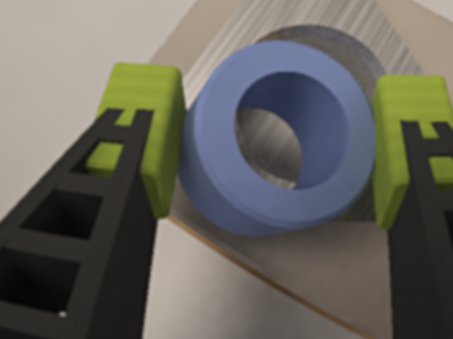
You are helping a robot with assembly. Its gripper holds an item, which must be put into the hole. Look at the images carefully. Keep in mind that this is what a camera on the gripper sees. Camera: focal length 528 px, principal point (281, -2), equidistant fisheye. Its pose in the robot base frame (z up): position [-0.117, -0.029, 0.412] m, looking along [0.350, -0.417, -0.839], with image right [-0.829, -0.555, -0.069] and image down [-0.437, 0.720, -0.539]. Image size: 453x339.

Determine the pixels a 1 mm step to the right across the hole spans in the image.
5.4
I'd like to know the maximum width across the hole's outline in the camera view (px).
149 px
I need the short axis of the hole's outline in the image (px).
140 px
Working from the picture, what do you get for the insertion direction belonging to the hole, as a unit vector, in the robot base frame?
[0.10, 0.00, -0.99]
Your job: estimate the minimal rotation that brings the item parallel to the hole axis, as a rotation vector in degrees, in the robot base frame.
[-10, 15, -1]
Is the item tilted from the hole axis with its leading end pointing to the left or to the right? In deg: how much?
left, 18 degrees
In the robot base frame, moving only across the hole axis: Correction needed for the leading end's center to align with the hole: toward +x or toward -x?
-x
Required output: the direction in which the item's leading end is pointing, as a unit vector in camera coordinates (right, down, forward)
[-0.34, 0.47, 0.82]
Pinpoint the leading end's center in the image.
(255, 156)
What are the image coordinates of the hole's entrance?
(310, 100)
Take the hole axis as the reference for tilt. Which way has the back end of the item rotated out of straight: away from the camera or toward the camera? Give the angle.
Away from the camera, 2°
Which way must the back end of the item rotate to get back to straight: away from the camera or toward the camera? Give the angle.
Toward the camera, 2°
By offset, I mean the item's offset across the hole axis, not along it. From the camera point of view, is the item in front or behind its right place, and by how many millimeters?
In front, 13 mm
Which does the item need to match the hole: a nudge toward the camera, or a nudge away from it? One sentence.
It needs a nudge away from the camera.
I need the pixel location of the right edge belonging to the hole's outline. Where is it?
(384, 105)
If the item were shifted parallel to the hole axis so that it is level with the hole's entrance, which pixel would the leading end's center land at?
(255, 162)
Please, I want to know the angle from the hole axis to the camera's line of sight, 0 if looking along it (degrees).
19 degrees
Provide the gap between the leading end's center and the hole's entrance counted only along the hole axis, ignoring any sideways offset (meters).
0.005 m
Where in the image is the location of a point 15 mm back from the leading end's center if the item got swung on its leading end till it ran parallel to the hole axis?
(252, 133)
